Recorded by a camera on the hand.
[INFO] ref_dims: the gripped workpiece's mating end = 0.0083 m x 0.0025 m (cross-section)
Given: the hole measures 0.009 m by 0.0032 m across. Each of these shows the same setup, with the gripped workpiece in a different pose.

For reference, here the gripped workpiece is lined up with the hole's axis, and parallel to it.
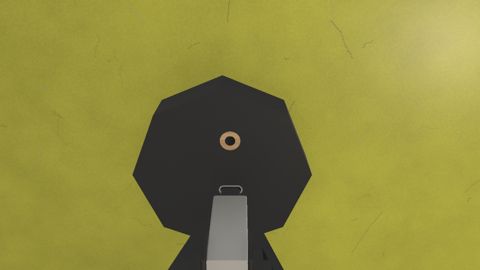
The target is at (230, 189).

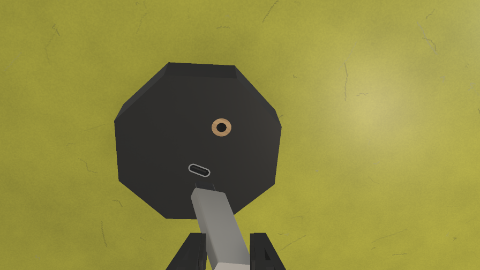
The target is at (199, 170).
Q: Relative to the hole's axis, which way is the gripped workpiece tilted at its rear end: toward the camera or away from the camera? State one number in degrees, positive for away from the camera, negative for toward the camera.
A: +5.4
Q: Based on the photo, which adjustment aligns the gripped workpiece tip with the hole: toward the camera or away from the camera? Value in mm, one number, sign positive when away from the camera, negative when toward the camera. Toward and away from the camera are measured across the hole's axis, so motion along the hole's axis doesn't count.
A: +0.6
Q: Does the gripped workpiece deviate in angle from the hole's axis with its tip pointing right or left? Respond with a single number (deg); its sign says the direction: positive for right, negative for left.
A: -13.5
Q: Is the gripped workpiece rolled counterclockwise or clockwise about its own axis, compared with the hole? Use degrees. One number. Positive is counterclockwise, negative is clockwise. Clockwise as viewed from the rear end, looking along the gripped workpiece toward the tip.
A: +2.5
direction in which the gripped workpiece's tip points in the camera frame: [-0.29, -0.51, 0.81]
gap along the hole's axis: 12.1 mm

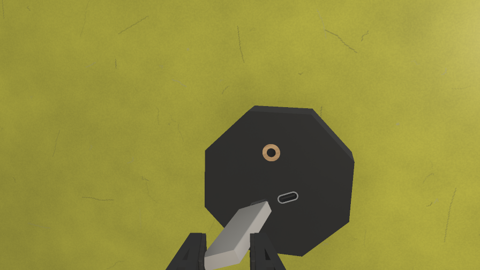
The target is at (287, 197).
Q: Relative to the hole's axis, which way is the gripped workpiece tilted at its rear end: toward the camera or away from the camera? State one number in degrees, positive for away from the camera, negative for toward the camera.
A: +5.6
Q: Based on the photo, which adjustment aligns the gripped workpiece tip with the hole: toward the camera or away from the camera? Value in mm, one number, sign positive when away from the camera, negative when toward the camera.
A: +1.7
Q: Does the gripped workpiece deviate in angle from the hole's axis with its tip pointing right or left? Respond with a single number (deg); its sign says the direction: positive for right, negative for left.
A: +6.5
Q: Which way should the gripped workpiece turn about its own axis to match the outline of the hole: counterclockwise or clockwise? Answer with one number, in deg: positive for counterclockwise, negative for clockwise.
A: -3.4
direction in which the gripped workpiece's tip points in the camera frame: [0.33, -0.26, 0.91]
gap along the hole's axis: 21.3 mm

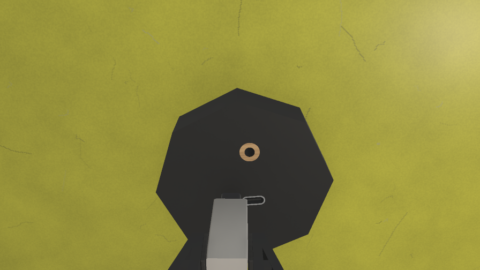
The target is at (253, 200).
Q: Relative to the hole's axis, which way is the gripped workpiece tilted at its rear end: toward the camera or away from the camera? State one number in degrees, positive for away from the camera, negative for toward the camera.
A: -2.0
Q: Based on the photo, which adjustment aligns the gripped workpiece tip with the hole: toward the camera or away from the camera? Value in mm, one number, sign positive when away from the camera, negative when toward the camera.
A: +2.8
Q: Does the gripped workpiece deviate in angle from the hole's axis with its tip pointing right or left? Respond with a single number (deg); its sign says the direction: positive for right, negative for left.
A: +0.2
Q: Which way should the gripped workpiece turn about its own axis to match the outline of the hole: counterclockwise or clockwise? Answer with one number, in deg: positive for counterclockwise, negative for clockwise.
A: +4.6
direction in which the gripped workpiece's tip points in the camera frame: [0.00, -0.35, 0.94]
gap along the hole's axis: 0.2 mm

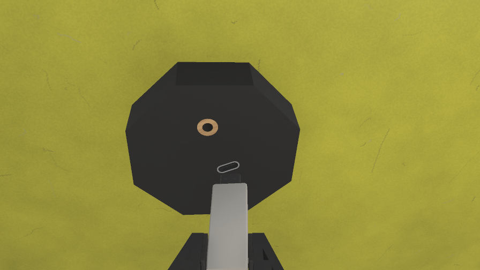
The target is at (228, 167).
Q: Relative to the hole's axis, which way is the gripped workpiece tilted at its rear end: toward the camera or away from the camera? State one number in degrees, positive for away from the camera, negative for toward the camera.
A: +1.2
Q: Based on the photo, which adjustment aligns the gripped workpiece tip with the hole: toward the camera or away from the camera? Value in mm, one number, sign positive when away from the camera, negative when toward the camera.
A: +2.0
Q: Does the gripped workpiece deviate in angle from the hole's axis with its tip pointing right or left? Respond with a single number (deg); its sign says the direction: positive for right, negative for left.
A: +5.0
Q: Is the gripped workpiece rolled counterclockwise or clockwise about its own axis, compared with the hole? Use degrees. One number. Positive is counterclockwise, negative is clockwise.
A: -16.1
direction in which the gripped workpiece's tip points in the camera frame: [0.00, -0.62, 0.78]
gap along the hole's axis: 7.6 mm

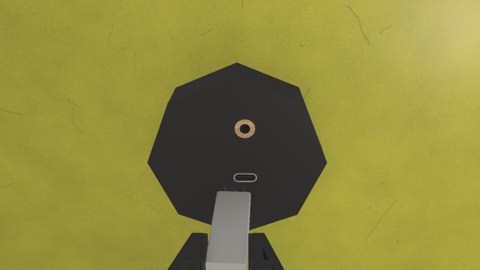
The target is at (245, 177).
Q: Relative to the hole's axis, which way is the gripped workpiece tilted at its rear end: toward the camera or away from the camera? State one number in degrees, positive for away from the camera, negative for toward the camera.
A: +2.8
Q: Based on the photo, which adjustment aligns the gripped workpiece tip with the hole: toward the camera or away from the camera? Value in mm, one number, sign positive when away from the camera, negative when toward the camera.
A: -2.1
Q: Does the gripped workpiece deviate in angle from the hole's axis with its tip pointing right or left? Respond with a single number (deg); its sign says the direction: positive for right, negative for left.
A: +1.6
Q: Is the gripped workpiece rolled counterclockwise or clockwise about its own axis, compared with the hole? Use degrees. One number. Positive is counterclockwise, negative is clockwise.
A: -0.5
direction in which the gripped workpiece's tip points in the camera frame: [0.05, -0.48, 0.88]
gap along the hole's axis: 3.7 mm

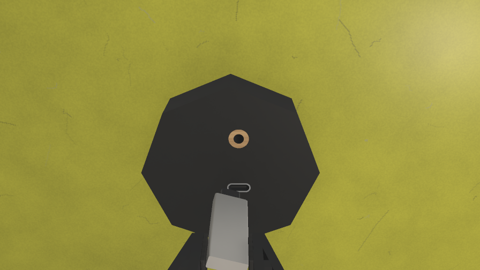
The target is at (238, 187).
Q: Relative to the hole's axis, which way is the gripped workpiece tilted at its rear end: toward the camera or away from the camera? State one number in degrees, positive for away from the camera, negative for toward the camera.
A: -0.3
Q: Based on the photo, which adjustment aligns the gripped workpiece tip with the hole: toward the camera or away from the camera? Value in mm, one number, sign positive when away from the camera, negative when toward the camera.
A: -0.8
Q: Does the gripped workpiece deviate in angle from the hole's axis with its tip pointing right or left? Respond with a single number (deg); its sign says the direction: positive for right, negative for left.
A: 0.0
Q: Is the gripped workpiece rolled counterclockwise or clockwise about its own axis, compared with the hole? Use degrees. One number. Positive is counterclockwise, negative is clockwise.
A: -16.1
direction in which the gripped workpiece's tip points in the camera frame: [0.00, -0.40, 0.92]
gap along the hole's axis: 2.4 mm
